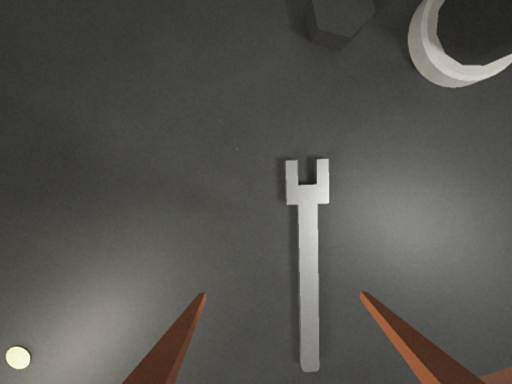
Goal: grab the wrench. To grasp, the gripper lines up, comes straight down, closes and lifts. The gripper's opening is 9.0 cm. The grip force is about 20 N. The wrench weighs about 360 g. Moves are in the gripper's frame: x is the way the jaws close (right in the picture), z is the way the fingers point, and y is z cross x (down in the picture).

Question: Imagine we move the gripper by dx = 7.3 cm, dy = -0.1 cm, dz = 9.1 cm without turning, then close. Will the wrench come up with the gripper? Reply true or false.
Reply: false

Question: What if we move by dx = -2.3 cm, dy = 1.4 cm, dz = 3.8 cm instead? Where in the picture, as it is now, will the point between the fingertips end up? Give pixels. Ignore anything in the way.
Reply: [246, 285]

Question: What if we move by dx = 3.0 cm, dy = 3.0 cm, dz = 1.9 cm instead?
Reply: [324, 321]
